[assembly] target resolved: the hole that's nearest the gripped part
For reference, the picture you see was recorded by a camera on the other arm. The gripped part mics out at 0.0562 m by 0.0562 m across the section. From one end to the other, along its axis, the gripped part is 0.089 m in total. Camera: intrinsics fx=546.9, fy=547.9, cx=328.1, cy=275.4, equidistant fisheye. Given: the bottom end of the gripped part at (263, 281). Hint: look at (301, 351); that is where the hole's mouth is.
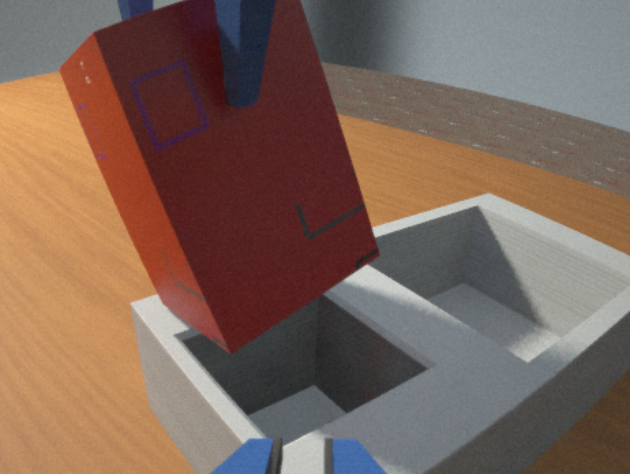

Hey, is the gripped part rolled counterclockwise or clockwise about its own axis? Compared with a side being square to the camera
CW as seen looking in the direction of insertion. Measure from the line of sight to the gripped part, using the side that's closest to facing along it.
Counterclockwise
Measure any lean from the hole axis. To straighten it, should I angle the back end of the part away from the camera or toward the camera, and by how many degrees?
Toward the camera, 4 degrees
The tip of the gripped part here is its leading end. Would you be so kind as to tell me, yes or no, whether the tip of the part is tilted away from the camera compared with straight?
No
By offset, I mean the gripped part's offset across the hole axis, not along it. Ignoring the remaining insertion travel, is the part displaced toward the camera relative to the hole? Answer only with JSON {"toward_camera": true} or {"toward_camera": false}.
{"toward_camera": false}
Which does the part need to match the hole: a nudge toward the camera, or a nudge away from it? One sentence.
It needs a nudge toward the camera.
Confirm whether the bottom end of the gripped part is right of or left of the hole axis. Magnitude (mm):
13 mm left
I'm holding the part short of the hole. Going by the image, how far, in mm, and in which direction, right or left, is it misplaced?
13 mm, left
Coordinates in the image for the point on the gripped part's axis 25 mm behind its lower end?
(235, 213)
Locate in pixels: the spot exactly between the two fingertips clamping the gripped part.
(185, 86)
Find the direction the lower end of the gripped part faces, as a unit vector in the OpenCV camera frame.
[0.30, 0.85, 0.43]
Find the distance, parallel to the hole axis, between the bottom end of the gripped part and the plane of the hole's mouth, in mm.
15 mm
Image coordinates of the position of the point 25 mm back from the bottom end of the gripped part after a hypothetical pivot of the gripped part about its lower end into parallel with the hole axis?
(262, 211)
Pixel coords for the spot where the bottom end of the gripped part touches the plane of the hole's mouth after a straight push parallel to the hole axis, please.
(263, 319)
